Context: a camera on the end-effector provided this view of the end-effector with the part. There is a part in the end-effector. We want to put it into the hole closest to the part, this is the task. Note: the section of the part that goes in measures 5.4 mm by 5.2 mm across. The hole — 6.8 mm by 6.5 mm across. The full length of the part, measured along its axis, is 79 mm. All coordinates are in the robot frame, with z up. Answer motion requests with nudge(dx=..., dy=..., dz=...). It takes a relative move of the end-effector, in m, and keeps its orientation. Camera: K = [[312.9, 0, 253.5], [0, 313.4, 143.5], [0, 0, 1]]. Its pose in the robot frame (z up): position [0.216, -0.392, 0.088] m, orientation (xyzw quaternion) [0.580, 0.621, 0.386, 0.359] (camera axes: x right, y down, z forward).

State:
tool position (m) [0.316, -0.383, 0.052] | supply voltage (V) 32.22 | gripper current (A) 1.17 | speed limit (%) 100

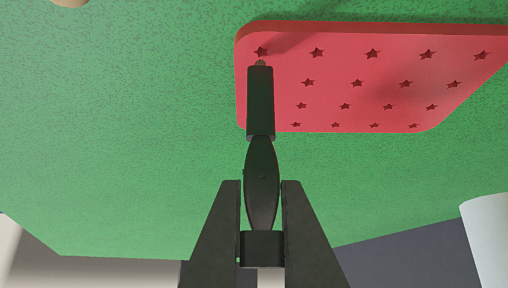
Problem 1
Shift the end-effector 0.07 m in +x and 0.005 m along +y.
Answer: nudge(dx=0.070, dy=0.005, dz=0.000)

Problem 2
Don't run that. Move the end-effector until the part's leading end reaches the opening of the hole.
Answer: nudge(dx=-0.003, dy=0.000, dz=-0.002)
